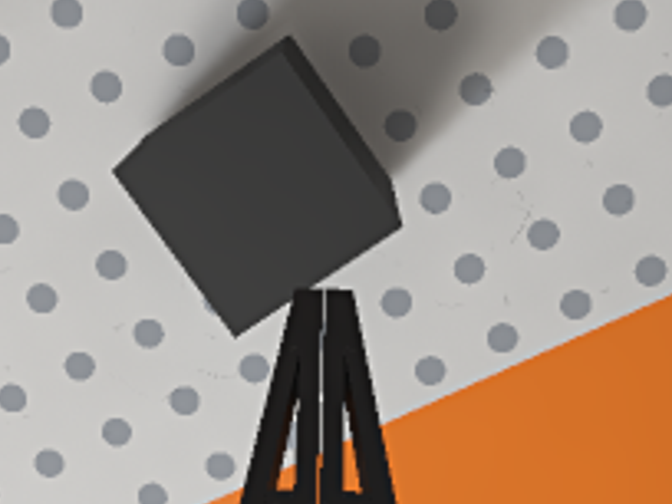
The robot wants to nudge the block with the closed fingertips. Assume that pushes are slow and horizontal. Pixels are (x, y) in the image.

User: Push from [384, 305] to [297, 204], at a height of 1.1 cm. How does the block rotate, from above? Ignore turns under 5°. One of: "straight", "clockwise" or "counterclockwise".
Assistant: straight
